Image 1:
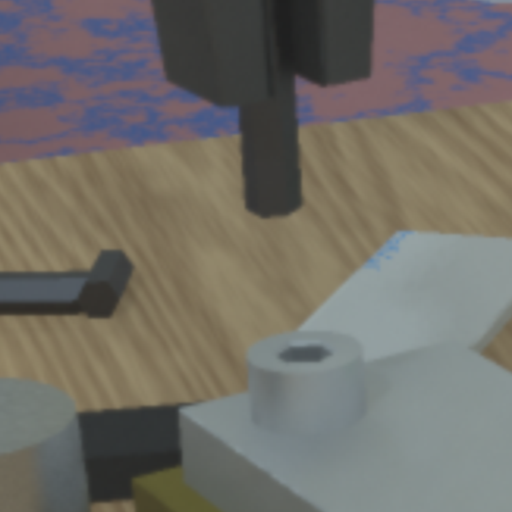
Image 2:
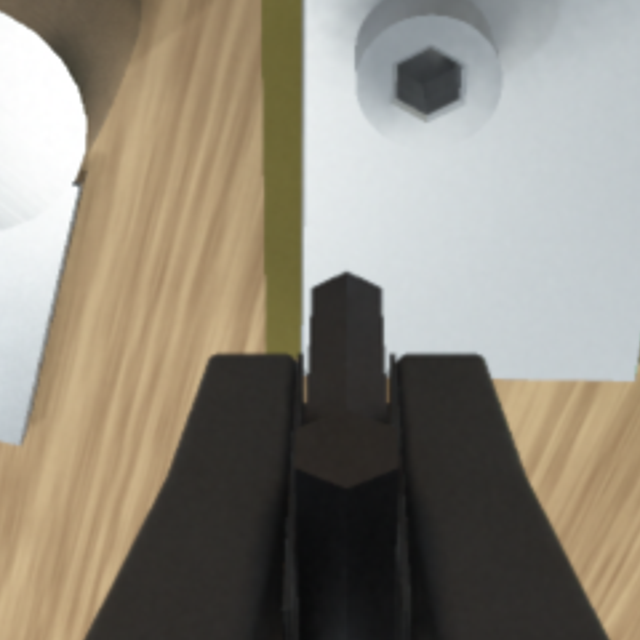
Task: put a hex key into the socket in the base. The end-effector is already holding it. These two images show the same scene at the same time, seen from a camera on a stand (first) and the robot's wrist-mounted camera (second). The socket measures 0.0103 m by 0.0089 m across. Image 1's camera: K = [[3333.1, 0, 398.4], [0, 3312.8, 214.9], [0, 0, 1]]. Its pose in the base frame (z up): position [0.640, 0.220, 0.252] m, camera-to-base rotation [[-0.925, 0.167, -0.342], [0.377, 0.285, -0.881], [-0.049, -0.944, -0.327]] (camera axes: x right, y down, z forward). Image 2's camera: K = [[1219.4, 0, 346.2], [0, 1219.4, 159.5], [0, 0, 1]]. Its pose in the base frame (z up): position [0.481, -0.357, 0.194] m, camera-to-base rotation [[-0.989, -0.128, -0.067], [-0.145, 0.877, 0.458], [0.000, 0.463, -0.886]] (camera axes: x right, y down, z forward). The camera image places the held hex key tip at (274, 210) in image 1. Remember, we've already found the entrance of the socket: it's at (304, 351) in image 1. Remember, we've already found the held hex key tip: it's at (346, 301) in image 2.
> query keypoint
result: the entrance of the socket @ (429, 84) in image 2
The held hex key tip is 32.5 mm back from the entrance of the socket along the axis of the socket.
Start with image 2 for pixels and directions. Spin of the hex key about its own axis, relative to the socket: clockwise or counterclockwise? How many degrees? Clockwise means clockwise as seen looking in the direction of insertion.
Counterclockwise, 1 degree
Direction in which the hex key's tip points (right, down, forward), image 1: [0.05, 0.94, 0.33]
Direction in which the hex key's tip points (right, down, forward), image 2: [0.00, -0.46, 0.89]
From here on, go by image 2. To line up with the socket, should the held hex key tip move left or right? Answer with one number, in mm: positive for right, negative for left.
12.4
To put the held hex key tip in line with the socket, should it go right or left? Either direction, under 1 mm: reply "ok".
Right
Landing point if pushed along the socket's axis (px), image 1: (285, 390)
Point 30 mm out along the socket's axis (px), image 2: (444, 189)
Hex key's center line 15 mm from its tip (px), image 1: (268, 124)
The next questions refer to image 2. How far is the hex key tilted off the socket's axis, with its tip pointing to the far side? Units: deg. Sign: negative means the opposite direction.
0
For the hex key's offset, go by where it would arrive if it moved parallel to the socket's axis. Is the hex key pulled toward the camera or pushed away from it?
pushed
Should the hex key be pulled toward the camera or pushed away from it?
pulled
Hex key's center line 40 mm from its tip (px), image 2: (346, 551)
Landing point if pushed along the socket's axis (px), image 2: (346, 173)
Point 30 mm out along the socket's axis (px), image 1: (294, 189)
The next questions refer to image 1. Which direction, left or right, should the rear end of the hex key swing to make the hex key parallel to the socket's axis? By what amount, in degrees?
0 degrees
